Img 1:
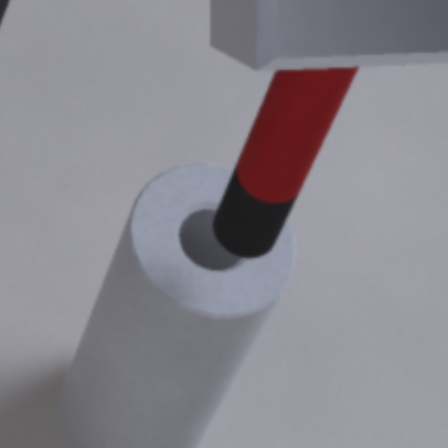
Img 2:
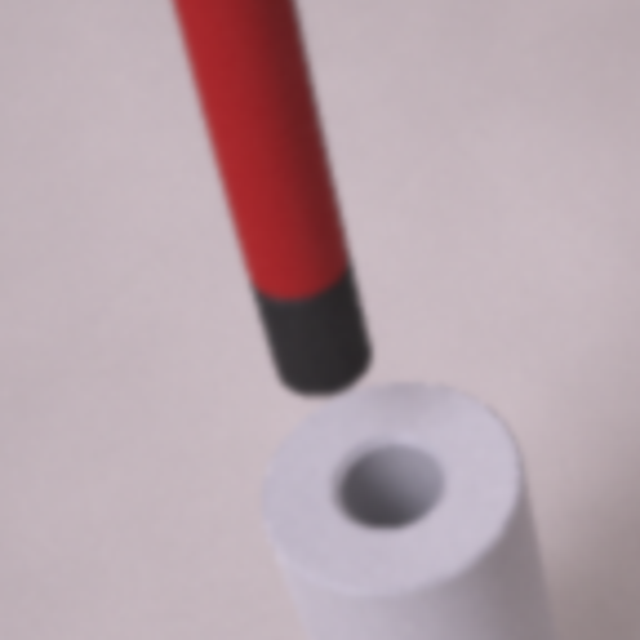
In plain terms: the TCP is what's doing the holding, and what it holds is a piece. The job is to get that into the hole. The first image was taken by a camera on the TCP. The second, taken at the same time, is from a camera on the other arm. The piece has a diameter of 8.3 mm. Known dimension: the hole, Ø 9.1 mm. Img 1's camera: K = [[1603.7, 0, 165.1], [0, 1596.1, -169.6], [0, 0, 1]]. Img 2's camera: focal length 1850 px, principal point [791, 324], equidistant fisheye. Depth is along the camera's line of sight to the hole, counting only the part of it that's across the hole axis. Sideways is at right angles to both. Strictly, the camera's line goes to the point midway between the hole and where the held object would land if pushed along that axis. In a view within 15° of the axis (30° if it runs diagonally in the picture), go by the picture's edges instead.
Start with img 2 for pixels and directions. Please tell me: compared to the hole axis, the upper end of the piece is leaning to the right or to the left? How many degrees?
Right, 1°

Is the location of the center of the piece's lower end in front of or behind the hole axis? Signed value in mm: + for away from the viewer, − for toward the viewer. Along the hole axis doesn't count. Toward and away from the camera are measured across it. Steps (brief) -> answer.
Img 2: bottom at [325, 366], hole at [390, 481]
Img 1: bottom at [243, 233], hole at [213, 236]
Let g be the gap along the axis, d the offset away from img 2's camera, and s the offset to the right in img 2
s ≈ -2.5 mm
In img 2 it looks 10.5 mm out along the axis: 0.63 g + 0.78 d + 0.01 s = 10.5
In img 1 it looks 2.0 mm out along the axis: 0.55 g - 0.83 d - 0.11 s = 2.0
Solving: g = 10.6 mm, d = 4.9 mm
So: 4.9

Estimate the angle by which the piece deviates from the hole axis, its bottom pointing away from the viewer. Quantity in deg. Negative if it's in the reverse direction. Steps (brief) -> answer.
Bottom at [325, 366]
30 mm back along its center line: [257, 96]
If it were straight, that would be at [248, 88]
The difference has a component of 9.4 px toward the viewer
At about 8.82 px/mm, that's 9.4 / 8.82 = 1.1 mm
Its upper end leans asin(1.1 / 30) = 2° that way, so its bottom points away from the viewer
So: 2
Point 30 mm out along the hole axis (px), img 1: [273, 109]
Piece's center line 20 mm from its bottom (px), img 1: [284, 140]
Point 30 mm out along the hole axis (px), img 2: [322, 231]
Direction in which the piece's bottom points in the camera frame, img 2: [-0.02, 0.65, 0.76]
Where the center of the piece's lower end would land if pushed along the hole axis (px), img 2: [349, 446]
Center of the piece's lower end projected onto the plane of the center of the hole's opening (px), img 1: [222, 275]

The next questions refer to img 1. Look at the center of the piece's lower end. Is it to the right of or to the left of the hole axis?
Right

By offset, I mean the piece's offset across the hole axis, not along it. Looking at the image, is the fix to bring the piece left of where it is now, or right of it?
The fix is to bring it left.

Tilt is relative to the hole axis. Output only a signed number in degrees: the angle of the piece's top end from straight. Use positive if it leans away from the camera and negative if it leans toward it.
2

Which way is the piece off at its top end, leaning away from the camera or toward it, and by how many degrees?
Away from the camera, 2°
